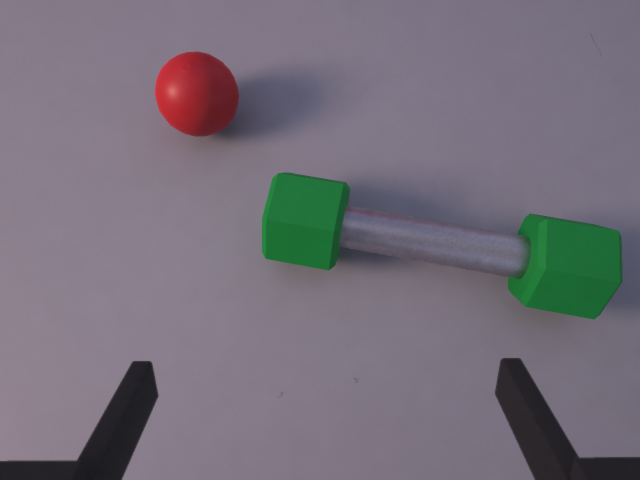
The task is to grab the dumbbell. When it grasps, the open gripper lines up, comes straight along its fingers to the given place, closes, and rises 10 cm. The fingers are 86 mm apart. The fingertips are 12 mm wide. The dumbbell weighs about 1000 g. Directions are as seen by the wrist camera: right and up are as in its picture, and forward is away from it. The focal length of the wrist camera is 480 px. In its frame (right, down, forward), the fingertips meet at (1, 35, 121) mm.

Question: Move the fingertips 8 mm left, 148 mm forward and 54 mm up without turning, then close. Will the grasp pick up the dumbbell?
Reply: No.

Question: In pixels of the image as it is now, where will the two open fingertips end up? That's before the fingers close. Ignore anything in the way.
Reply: (231, 205) and (384, 203)

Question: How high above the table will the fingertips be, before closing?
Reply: 30 mm
